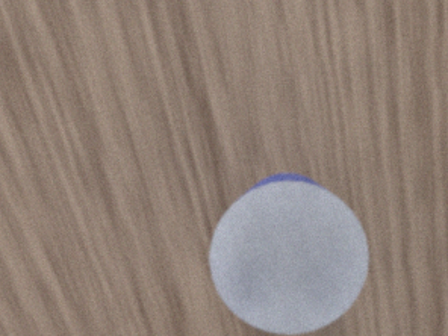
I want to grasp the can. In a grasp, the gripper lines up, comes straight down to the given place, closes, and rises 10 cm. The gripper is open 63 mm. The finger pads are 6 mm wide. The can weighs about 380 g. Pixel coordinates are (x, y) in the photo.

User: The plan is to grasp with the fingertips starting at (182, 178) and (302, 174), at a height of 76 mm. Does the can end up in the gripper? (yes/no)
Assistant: no
